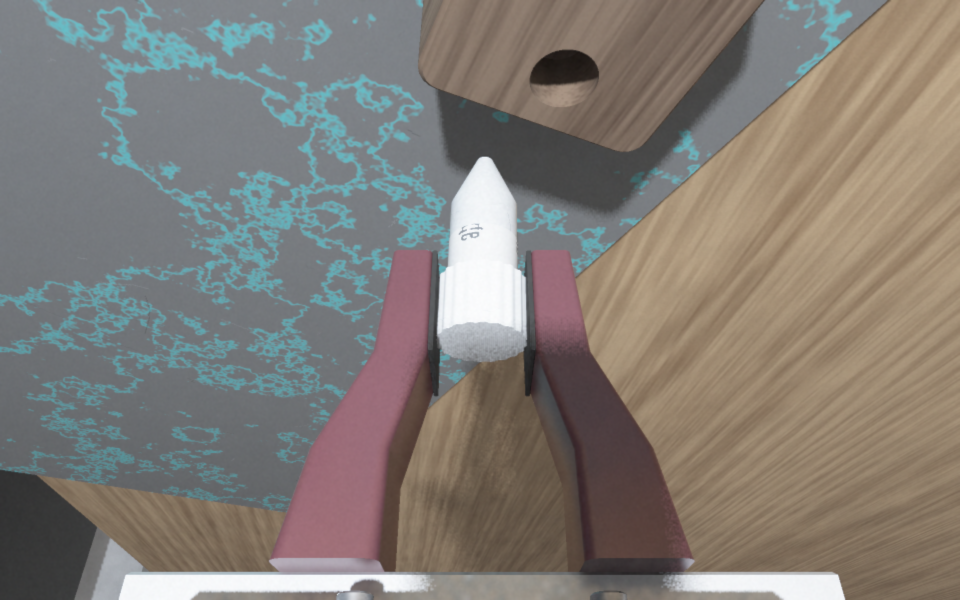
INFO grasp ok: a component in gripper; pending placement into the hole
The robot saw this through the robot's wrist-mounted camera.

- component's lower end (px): (485, 162)
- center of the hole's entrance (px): (564, 79)
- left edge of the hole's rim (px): (529, 82)
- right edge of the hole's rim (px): (599, 76)
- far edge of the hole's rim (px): (564, 107)
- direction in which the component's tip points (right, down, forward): [0.02, -0.87, 0.49]
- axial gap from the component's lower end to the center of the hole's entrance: 27.4 mm
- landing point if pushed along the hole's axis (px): (484, 81)
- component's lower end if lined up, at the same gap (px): (572, 159)
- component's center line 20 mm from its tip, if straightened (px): (485, 232)

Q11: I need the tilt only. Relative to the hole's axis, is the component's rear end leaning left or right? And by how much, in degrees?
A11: 1.5° left

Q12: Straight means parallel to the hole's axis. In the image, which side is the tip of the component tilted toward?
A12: Right

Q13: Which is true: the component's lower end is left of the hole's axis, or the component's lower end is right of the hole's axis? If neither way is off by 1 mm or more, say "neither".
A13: left

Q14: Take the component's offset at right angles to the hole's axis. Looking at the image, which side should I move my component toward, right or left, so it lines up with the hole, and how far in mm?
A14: Right, 19.1 mm

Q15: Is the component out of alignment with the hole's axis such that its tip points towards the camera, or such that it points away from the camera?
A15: towards
